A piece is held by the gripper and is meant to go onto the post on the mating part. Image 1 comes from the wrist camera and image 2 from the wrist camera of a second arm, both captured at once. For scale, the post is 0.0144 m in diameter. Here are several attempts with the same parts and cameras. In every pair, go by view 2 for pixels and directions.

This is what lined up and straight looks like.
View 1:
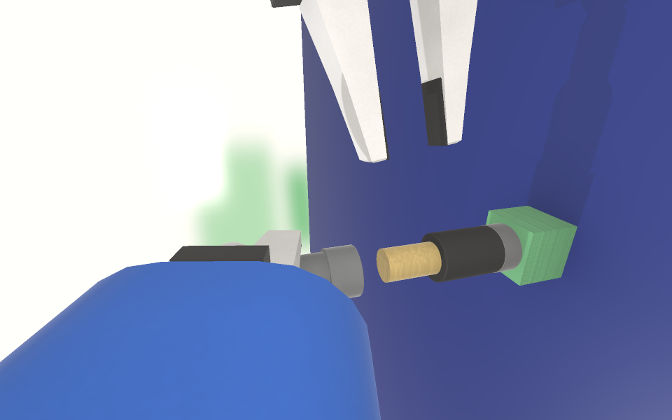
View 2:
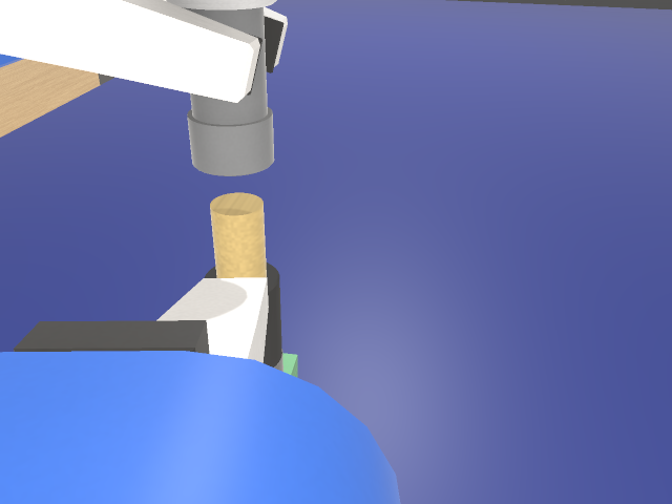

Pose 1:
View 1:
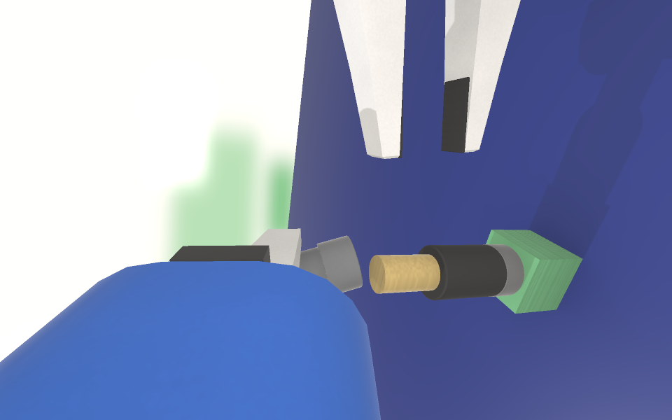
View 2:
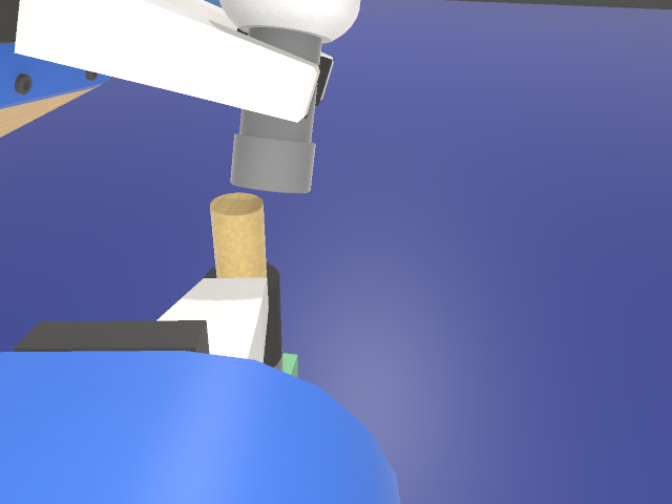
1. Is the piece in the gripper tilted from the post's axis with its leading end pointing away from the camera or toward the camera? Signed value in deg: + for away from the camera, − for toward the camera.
-18
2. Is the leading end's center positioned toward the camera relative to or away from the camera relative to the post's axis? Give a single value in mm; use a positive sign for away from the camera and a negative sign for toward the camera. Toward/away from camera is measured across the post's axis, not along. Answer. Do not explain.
-2.9
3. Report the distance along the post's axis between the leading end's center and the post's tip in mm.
5.8 mm

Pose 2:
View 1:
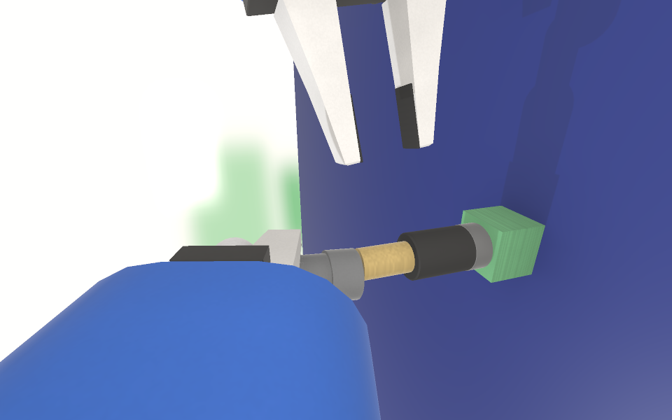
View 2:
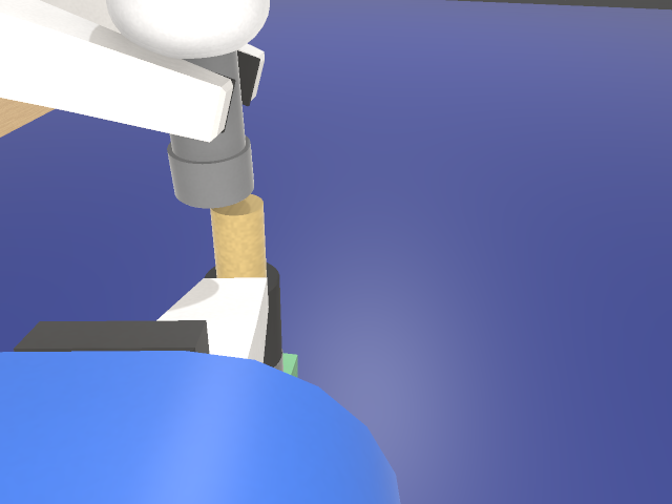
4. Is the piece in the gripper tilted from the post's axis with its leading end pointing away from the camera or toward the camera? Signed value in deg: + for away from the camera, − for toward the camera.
5
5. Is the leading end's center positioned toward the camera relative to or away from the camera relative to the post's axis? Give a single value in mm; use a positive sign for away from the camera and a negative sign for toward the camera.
2.1
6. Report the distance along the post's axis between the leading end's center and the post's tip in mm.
3.9 mm
